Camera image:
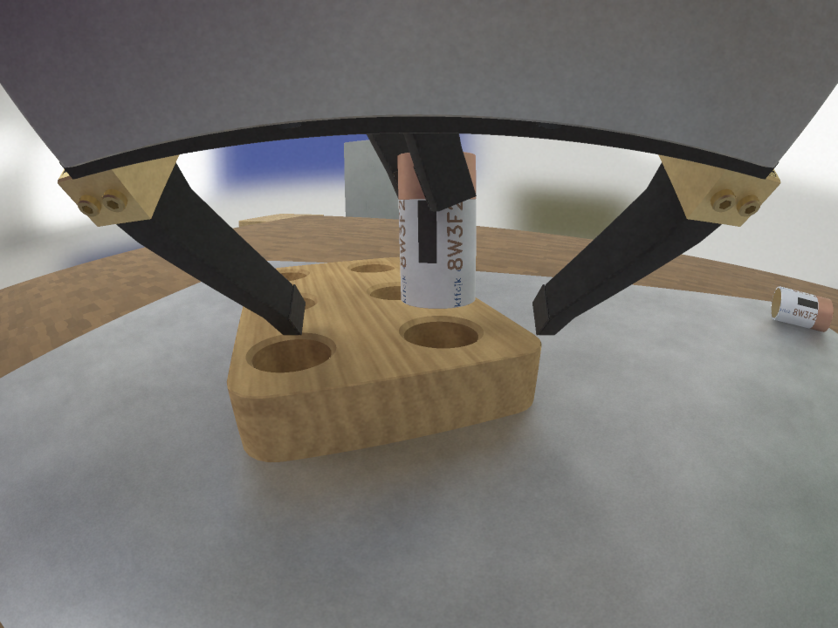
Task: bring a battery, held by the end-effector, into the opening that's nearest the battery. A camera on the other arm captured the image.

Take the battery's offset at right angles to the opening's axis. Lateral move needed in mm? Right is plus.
1.3 mm
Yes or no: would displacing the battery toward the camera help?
No
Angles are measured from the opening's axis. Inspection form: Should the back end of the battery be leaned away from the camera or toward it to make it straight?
The back end should be leaned 3° toward the camera.
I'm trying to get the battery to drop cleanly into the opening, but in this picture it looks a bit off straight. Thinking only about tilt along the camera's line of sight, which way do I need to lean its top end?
Toward the camera
